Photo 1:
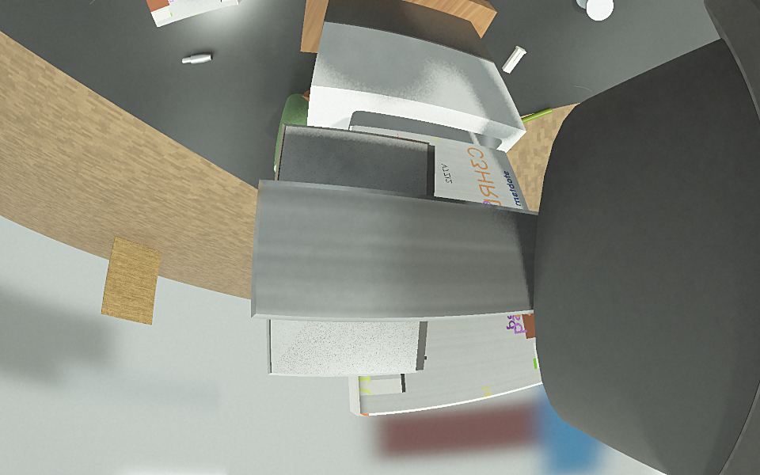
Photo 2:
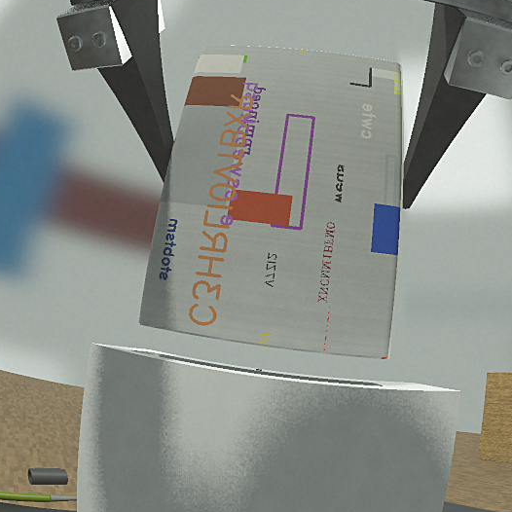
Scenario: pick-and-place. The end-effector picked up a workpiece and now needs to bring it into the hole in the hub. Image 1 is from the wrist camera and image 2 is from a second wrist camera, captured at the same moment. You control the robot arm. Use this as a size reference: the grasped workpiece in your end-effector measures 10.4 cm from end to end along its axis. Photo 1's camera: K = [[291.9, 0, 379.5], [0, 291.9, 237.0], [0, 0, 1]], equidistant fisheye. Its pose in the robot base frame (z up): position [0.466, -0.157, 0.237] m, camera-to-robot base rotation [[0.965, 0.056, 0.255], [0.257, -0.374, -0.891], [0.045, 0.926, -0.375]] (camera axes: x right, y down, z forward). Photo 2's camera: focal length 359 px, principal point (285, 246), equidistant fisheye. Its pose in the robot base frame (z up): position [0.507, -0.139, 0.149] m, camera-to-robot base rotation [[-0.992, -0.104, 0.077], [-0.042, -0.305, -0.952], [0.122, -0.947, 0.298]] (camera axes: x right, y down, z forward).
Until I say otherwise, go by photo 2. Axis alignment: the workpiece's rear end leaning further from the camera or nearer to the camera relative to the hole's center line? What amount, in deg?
6.8° nearer
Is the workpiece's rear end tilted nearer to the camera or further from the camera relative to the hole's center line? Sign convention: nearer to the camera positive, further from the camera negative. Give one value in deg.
6.8
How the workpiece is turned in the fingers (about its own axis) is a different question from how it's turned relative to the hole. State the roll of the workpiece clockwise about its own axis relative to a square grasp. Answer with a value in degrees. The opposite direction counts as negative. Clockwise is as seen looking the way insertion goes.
-1.8
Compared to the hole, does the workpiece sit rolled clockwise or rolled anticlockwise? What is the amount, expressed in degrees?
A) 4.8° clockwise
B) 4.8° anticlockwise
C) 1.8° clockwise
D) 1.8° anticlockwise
D
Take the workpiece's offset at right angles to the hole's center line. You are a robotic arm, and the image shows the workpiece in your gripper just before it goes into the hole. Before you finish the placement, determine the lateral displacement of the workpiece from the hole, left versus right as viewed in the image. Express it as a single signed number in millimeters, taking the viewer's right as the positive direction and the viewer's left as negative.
+1.0 mm
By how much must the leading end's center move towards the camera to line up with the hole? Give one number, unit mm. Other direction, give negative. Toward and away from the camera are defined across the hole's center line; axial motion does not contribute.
-0.8
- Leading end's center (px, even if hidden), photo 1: (430, 150)
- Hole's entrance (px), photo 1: (429, 136)
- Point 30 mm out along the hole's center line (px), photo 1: (438, 189)
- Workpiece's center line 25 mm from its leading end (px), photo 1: (440, 192)
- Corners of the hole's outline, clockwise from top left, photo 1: (353, 109), (504, 140), (485, 161), (345, 137)
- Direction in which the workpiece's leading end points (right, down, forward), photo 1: [-0.06, -0.87, 0.48]
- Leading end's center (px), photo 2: (261, 343)
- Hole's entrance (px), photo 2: (254, 371)
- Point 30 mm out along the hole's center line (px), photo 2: (266, 278)
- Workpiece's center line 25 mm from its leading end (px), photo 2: (271, 264)
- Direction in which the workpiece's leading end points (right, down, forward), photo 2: [-0.13, 0.97, -0.18]
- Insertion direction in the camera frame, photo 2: [-0.12, 0.95, -0.30]
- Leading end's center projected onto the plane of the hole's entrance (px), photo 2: (257, 372)
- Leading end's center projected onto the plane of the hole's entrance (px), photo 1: (428, 135)
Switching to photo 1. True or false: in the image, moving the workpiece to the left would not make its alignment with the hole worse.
False
